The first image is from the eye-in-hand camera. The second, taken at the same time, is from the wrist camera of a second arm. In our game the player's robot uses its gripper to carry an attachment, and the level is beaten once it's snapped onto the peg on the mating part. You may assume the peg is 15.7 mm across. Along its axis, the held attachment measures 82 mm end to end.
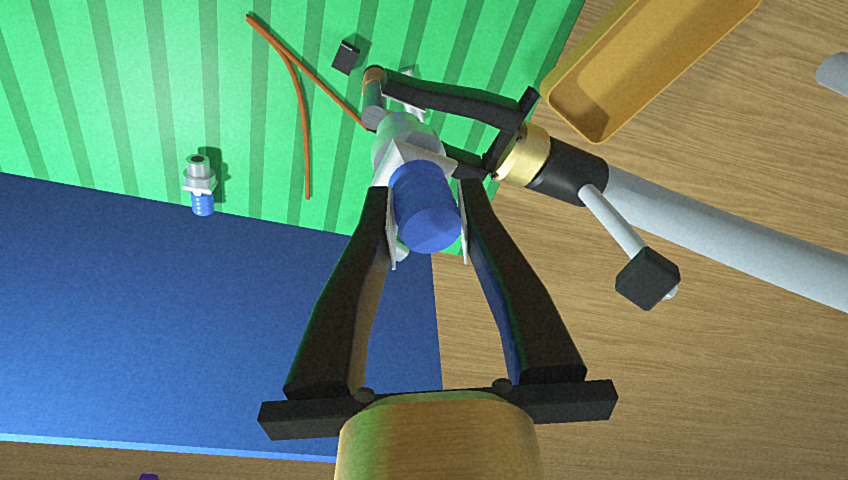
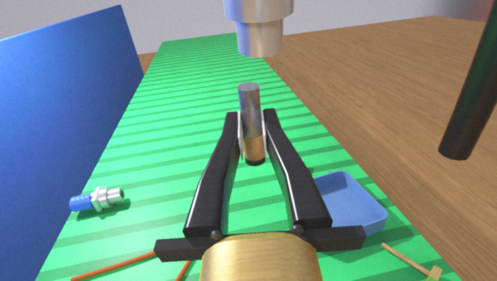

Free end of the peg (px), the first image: (374, 118)
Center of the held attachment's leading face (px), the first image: (400, 133)
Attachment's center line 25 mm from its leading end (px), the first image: (408, 157)
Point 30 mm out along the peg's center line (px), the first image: (373, 141)
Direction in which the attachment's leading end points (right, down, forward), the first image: [-0.20, -0.68, 0.71]
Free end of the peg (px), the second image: (248, 86)
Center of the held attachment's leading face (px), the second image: (260, 48)
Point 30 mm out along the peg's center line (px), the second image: (243, 42)
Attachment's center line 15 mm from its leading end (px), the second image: (259, 21)
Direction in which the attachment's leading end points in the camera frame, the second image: [0.07, 0.72, 0.69]
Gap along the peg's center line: 28.5 mm
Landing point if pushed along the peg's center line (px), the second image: (263, 92)
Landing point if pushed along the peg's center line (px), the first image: (398, 111)
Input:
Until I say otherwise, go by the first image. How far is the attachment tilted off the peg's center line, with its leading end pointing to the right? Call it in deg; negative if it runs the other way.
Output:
-8
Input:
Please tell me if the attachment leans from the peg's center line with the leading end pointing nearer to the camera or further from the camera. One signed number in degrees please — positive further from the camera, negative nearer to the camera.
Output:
-2
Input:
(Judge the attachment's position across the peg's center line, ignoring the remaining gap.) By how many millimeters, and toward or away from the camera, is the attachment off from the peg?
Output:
4.3 mm toward the camera.
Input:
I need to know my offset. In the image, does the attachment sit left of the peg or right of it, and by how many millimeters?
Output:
Right of it, 14.9 mm
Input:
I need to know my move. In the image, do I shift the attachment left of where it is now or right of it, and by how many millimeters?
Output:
Left of it, 14.9 mm
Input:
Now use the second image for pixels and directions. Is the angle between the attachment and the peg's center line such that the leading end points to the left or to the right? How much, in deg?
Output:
1° left
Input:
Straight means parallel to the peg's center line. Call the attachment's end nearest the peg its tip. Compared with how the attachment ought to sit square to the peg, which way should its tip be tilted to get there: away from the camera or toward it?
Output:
Toward it
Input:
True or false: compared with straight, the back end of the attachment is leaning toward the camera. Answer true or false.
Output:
true
